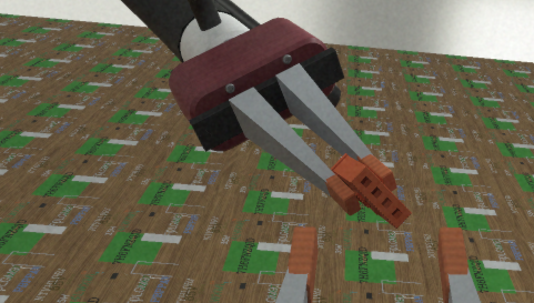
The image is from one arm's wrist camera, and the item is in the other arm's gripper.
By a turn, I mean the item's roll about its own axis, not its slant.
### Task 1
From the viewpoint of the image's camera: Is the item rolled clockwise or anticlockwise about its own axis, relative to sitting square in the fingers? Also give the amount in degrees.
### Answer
18 degrees anticlockwise
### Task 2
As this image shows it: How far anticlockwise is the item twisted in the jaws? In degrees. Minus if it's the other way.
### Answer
18
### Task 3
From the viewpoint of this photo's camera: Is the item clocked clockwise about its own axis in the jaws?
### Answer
no
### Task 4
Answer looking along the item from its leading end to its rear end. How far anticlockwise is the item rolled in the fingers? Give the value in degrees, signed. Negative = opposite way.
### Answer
18
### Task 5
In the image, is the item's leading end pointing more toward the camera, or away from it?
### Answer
toward
